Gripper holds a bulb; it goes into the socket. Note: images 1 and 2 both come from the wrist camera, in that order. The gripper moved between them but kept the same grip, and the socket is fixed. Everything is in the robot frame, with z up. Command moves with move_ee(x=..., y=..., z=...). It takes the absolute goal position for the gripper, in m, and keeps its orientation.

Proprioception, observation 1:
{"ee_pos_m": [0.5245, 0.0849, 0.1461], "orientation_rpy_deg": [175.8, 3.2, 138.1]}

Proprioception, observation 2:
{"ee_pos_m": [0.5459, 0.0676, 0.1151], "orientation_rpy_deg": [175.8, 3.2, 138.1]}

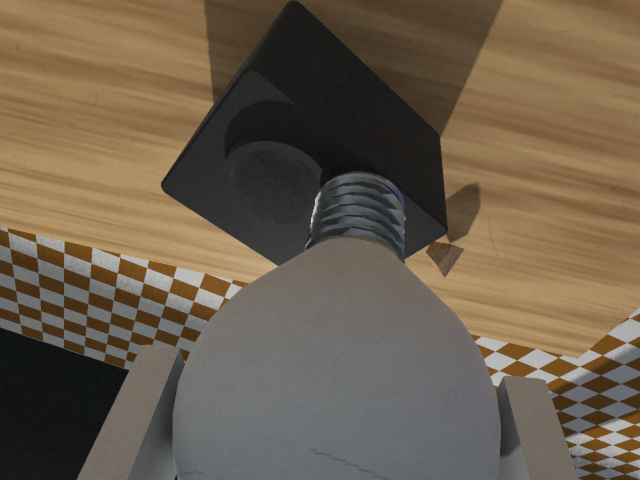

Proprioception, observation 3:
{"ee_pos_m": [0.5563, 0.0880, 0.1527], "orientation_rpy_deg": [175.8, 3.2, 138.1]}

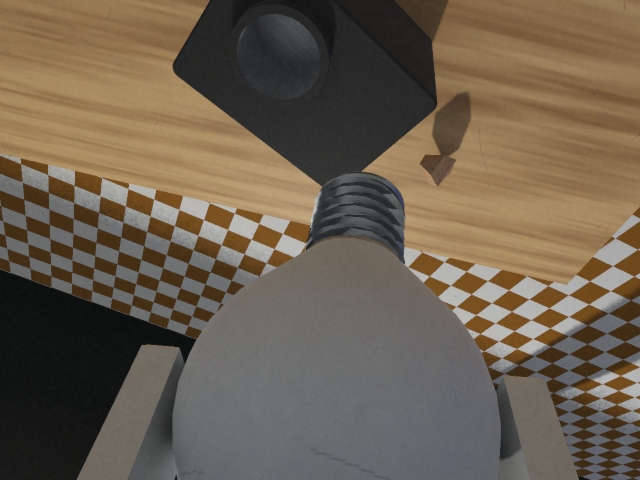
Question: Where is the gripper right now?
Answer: [0.5563, 0.0880, 0.1527]

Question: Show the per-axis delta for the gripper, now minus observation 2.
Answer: [0.0104, 0.0204, 0.0376]

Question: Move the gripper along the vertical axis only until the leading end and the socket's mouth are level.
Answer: move_ee(x=0.5563, y=0.0880, z=0.1145)
